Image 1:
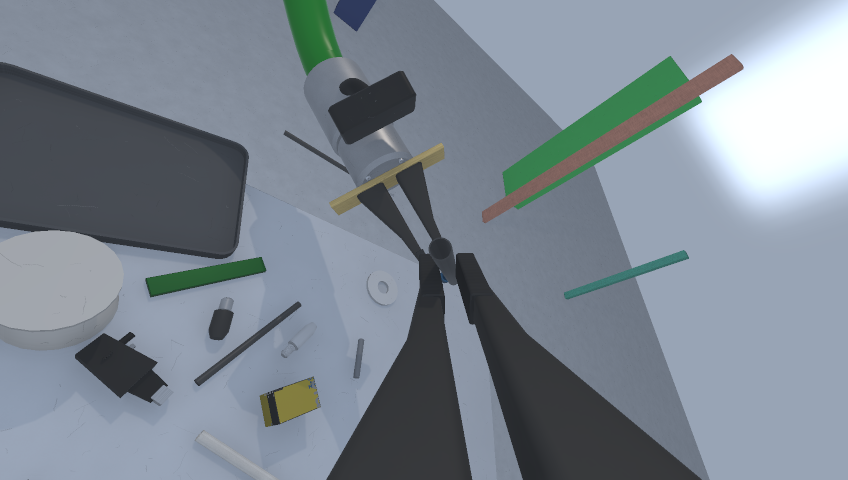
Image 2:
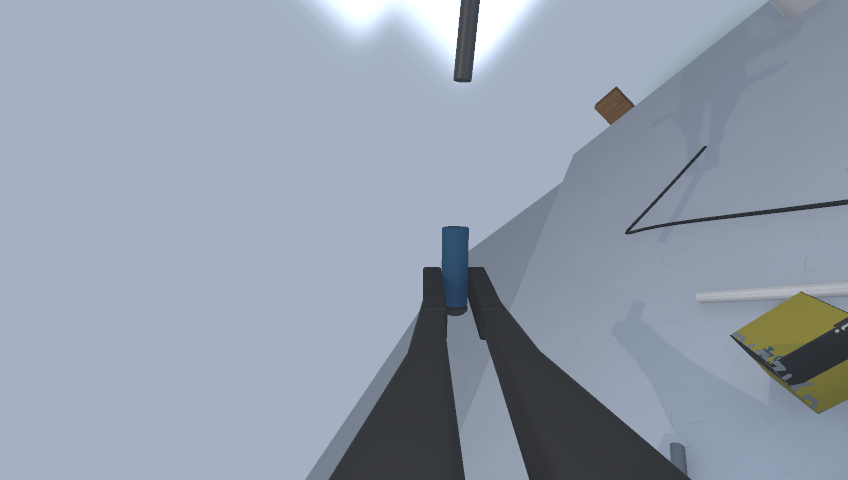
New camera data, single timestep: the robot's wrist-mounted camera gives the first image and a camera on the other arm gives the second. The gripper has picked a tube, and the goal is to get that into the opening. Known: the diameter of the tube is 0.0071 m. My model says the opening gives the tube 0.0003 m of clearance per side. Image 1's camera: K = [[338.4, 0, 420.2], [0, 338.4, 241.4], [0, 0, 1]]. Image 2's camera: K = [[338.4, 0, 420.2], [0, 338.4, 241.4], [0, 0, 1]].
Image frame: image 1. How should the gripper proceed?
Swing the tube's tail end 7° right and 2° toward the bottom of the picture, pivoting on its tip. Move the tube 5.2 mm toward the top of the picture. Then slide it straight in.
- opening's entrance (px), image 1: (447, 275)
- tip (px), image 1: (453, 279)
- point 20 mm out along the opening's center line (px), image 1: (448, 274)
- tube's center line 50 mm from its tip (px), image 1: (450, 271)
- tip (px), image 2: (462, 80)
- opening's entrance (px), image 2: (455, 227)
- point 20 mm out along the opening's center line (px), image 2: (456, 175)
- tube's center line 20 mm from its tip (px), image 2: (468, 22)
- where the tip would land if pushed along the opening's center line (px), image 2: (460, 226)
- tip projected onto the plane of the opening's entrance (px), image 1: (447, 282)
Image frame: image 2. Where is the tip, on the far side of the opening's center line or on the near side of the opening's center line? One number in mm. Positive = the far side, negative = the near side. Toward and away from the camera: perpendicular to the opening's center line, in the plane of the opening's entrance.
4.9
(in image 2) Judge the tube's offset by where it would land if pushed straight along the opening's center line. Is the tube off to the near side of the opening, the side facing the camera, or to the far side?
far
